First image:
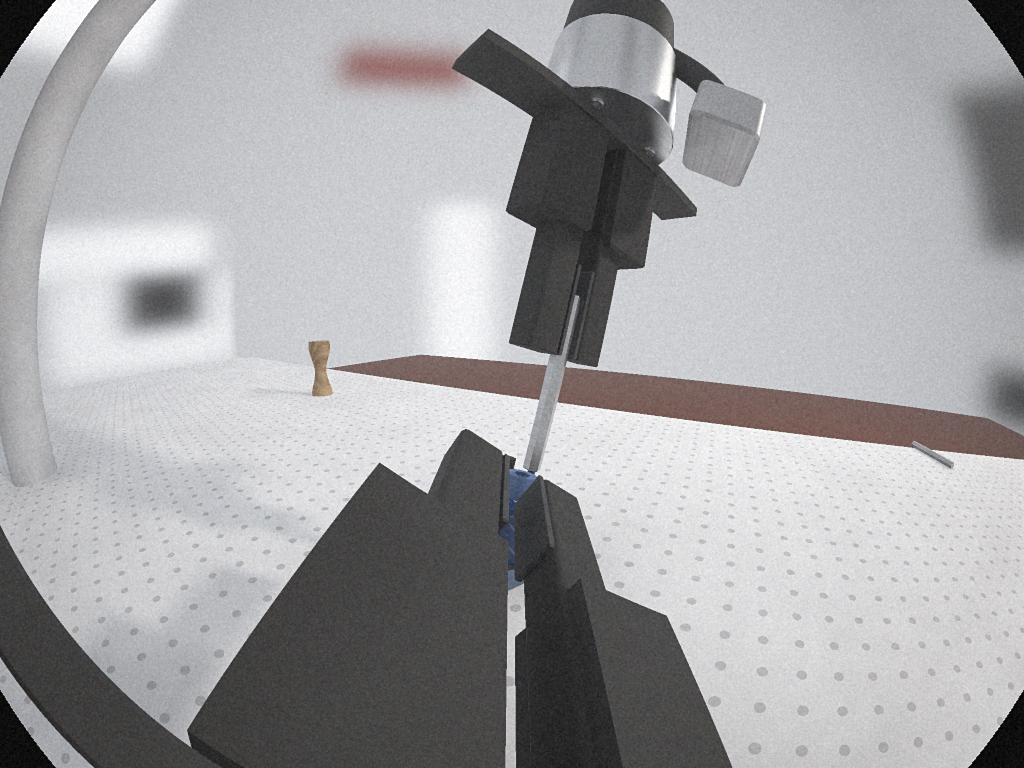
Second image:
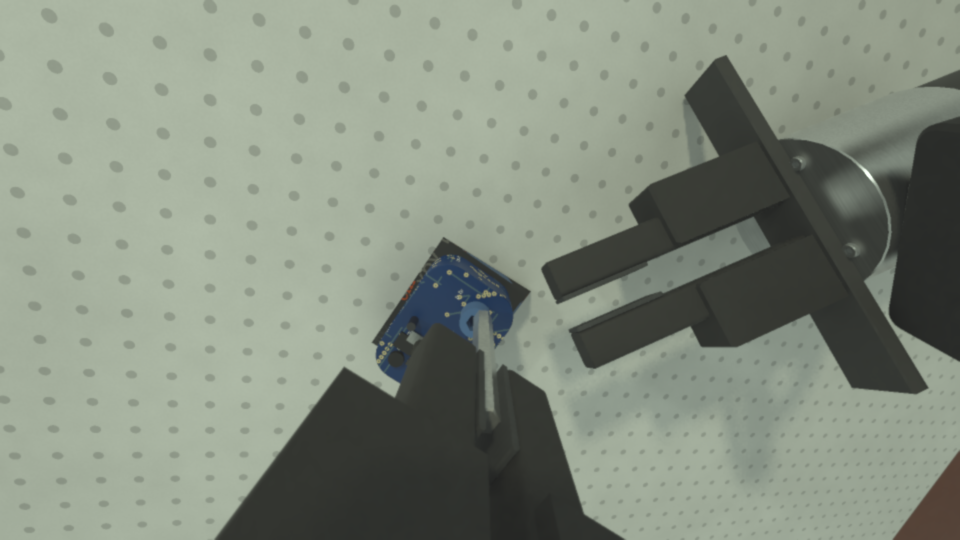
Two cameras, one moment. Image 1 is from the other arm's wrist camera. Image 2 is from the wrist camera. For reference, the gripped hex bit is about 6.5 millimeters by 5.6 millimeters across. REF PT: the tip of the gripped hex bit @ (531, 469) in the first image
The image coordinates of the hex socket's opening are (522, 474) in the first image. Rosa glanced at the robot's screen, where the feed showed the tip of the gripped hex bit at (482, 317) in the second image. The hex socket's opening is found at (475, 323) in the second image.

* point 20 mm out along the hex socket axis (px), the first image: (535, 421)
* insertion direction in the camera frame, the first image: [-0.23, 0.97, 0.02]
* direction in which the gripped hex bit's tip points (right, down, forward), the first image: [-0.23, 0.97, 0.02]
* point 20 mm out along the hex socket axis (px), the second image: (474, 345)
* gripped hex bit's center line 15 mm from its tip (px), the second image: (483, 333)
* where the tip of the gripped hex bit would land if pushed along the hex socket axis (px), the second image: (482, 314)
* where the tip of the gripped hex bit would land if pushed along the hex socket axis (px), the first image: (529, 478)
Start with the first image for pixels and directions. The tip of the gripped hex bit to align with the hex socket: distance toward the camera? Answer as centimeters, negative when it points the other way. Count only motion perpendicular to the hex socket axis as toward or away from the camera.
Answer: -0.3
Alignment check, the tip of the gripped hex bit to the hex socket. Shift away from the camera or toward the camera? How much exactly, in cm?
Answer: 0.3 cm away
